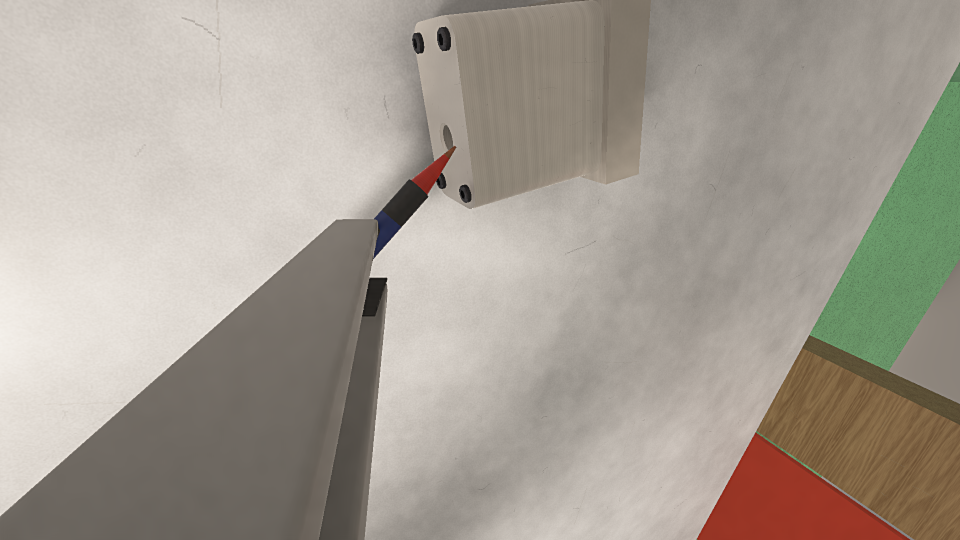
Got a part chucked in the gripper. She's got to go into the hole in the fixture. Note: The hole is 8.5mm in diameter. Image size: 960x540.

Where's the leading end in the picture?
[455, 146]
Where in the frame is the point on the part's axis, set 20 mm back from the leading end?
[410, 197]
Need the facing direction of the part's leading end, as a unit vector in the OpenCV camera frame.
[0.65, -0.76, 0.05]
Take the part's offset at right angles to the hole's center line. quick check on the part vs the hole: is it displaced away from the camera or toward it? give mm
toward the camera, 13.1 mm
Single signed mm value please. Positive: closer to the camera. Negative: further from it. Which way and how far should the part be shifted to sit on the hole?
-13.1
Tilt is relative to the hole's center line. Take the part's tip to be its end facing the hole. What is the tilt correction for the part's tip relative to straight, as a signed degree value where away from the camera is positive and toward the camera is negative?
+7°
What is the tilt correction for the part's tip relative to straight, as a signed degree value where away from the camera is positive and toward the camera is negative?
+7°
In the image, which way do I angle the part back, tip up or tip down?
Tip down
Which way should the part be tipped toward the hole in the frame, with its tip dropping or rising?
dropping
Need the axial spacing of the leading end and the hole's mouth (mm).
3.0 mm
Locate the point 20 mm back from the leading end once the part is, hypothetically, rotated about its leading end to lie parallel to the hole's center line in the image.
[390, 161]
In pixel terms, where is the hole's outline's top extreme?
[443, 125]
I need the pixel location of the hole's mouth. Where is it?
[446, 139]
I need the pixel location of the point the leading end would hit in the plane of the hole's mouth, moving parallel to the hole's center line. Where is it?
[464, 144]
